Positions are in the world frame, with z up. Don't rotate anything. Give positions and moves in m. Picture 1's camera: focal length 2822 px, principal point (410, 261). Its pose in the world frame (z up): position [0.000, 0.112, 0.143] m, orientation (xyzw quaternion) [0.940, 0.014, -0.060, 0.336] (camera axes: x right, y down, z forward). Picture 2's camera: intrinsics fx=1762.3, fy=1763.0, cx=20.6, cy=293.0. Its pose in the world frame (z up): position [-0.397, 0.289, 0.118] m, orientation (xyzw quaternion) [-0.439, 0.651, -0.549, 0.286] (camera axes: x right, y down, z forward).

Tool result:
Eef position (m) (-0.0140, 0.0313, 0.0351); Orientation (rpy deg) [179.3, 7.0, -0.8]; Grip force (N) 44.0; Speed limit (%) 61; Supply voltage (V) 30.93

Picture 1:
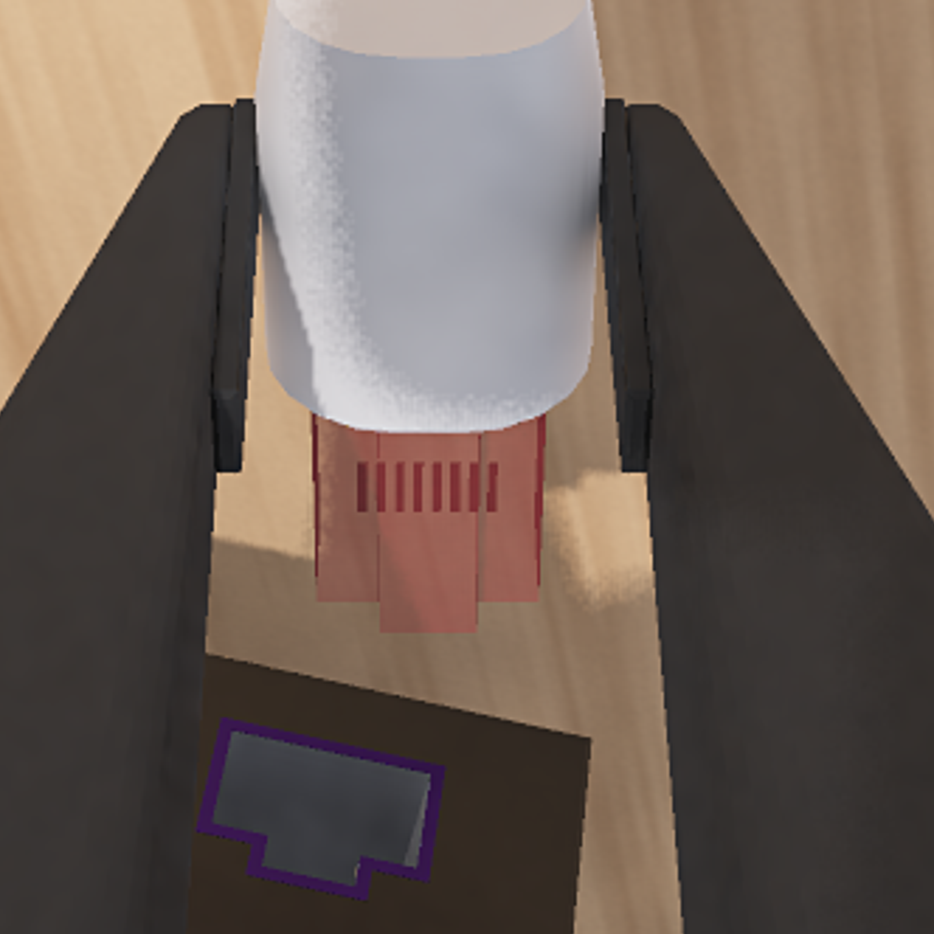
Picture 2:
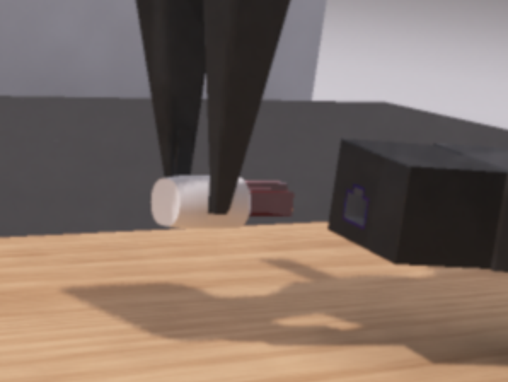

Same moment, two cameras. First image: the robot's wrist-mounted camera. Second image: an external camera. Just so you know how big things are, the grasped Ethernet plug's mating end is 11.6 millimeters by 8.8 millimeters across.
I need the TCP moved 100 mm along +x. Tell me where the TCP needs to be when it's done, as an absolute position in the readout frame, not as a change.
(0.0860, 0.0313, 0.0351)
